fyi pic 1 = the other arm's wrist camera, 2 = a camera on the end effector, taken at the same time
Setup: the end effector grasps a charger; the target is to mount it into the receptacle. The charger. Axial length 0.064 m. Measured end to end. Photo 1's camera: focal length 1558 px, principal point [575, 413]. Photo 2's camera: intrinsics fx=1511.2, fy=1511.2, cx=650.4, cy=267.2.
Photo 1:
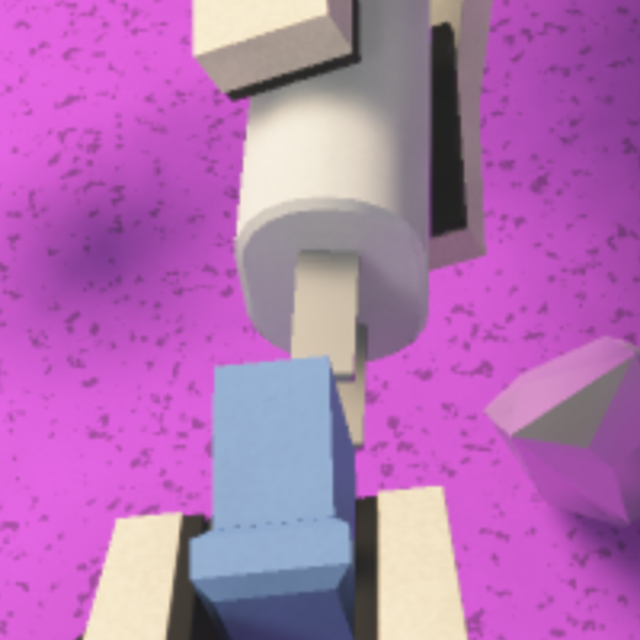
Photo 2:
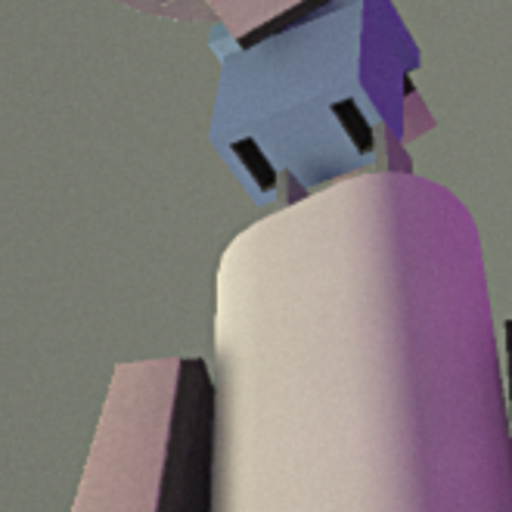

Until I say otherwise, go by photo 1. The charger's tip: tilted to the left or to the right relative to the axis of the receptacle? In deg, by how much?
Left, 4.0°
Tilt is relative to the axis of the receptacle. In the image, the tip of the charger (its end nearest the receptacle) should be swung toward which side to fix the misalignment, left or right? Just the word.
right
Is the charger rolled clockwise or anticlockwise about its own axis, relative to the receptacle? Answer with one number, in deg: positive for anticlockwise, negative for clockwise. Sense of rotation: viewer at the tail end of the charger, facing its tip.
3.3
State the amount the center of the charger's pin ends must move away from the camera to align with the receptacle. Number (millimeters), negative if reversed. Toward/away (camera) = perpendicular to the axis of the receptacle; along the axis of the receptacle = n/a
-2.4
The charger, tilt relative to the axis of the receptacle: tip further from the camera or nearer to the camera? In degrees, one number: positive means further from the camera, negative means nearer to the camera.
-2.7
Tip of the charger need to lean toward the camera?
No
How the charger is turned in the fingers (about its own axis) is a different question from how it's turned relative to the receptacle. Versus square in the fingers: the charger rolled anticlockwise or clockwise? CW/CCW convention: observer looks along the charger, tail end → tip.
Anticlockwise
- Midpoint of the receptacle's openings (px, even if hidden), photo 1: [288, 411]
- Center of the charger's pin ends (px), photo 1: [327, 417]
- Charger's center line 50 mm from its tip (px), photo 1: [345, 73]
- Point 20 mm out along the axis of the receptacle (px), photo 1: [285, 252]
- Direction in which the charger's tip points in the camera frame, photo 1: [0.05, 0.83, -0.56]
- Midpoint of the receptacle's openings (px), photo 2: [306, 145]
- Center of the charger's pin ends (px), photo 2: [344, 163]
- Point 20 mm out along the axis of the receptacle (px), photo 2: [295, 257]
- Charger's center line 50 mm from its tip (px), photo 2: [365, 499]
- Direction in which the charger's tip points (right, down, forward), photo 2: [-0.18, -0.67, 0.72]
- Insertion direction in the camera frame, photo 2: [-0.11, -0.65, 0.75]
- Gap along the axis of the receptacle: 0.7 mm
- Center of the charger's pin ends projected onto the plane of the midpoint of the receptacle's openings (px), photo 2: [344, 159]
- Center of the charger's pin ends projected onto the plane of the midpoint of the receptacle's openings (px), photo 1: [328, 422]
